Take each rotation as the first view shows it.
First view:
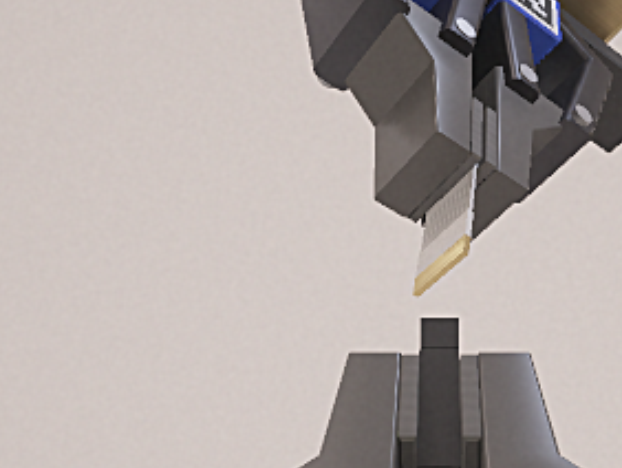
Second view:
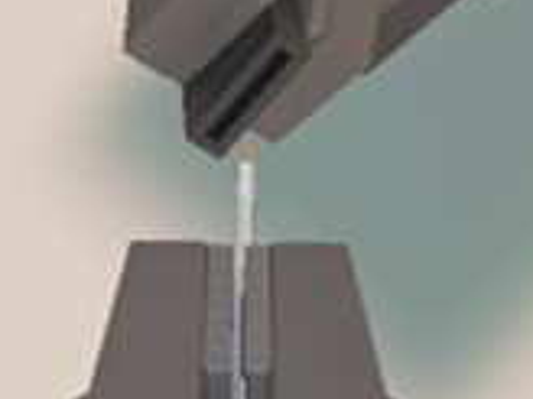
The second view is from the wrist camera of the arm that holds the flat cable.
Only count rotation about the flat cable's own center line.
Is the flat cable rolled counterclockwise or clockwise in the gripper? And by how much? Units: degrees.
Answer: 0°
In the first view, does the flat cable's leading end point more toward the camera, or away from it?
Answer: toward
